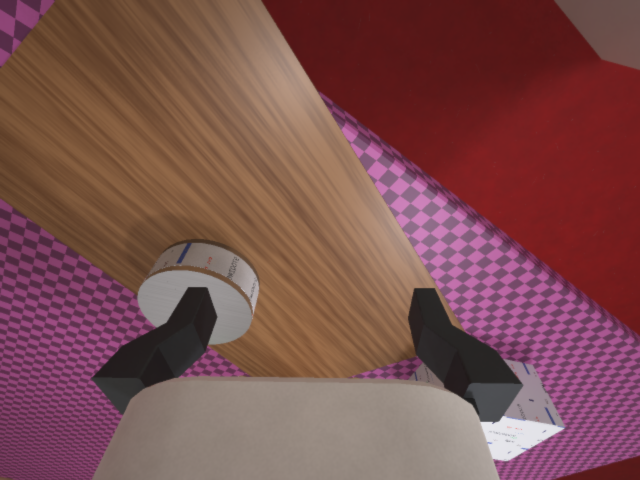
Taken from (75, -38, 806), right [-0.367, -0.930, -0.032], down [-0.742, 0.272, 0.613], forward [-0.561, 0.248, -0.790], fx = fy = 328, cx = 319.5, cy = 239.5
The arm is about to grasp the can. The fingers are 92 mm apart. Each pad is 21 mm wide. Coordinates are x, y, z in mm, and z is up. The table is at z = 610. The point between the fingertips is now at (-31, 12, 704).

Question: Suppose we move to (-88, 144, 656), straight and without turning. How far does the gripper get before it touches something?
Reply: All the way

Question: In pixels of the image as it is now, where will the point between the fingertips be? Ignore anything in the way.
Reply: (186, 341)

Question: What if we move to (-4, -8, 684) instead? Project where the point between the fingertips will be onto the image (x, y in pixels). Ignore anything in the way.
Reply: (332, 221)

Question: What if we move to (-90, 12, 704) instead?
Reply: (350, 370)

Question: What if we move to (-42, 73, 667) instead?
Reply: (230, 292)

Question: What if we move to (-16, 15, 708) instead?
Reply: (291, 292)

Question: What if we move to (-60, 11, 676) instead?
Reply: (334, 299)

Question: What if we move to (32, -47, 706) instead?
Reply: (408, 136)

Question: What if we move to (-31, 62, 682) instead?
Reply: (230, 293)

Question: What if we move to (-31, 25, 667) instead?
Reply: (293, 258)
